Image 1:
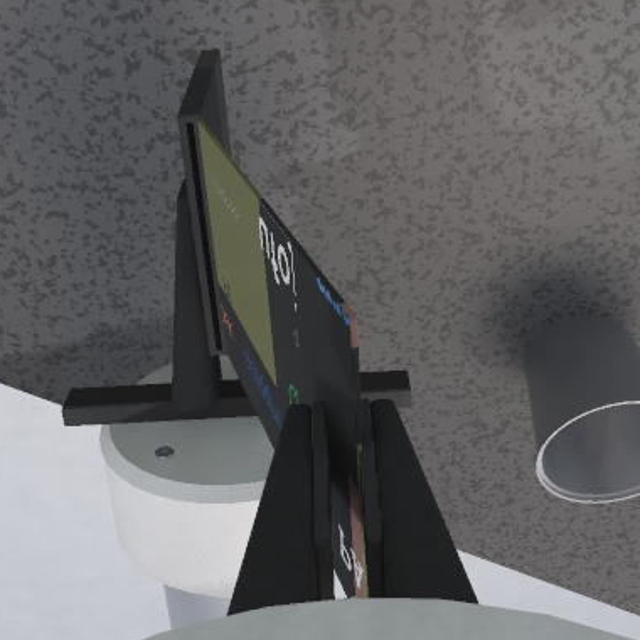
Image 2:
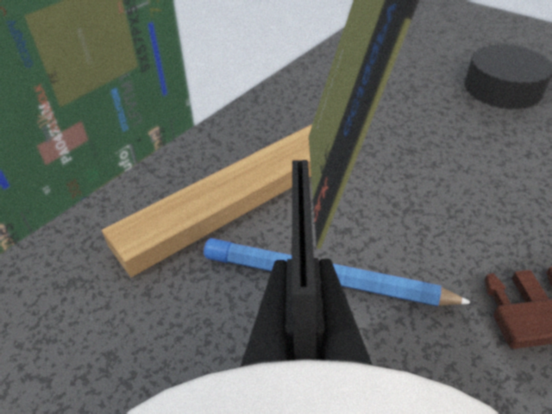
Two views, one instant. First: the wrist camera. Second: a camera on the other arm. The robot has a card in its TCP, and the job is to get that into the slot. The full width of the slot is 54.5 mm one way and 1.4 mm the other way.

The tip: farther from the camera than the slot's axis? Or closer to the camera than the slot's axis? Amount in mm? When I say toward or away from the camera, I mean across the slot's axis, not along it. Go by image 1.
closer, 3.7 mm
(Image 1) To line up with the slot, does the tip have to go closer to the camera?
no
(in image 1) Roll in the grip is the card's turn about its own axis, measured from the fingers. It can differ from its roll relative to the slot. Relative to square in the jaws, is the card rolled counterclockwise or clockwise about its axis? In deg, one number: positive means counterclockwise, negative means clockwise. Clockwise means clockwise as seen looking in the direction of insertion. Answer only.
0
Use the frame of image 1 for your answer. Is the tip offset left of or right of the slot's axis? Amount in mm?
right, 2.1 mm
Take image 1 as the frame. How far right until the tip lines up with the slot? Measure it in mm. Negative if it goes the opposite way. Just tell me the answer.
-2.1
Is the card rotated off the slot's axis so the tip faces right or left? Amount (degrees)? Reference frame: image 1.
left, 17 degrees
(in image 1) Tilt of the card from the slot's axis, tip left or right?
left
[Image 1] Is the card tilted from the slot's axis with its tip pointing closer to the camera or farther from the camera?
farther
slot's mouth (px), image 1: (205, 244)
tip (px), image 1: (215, 244)
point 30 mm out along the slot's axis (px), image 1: (191, 312)
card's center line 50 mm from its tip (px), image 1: (284, 361)
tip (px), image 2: (313, 182)
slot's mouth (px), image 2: (301, 212)
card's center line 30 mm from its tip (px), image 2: (355, 63)
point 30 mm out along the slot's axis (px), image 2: (298, 95)
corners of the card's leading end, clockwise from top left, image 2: (308, 138), (311, 139), (320, 245), (315, 244)
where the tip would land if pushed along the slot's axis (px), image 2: (313, 205)
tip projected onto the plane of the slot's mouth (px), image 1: (217, 231)
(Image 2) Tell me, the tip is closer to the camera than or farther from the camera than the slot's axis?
farther
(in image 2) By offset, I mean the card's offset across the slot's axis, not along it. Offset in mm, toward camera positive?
-3.0 mm
